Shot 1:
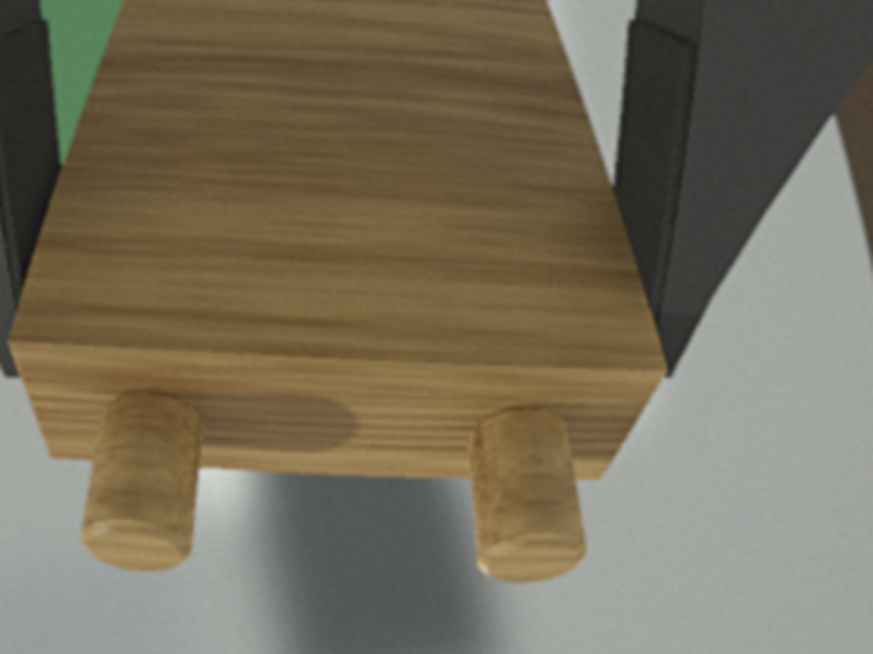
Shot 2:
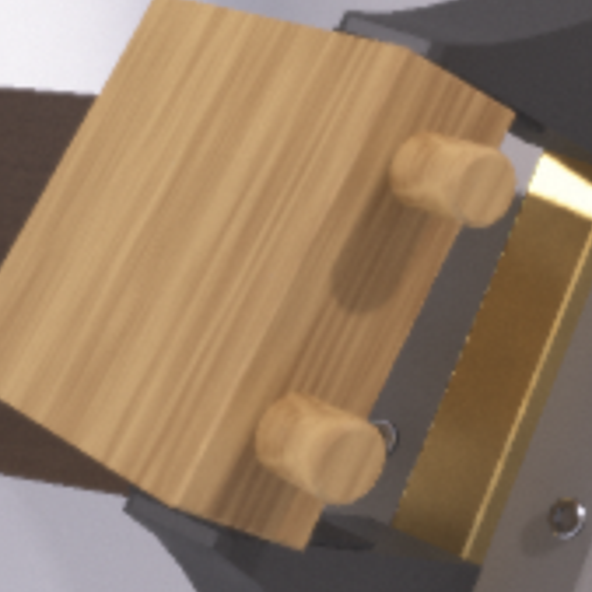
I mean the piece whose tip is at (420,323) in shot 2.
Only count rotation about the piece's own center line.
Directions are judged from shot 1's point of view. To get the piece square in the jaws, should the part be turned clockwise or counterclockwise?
Counterclockwise
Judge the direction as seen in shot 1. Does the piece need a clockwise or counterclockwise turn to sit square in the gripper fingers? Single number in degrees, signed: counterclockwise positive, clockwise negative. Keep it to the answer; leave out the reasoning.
+4
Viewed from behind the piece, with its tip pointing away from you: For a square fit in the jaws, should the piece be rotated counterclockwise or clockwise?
Clockwise
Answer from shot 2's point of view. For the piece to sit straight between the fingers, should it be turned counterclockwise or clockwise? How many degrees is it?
Counterclockwise, 4 deg
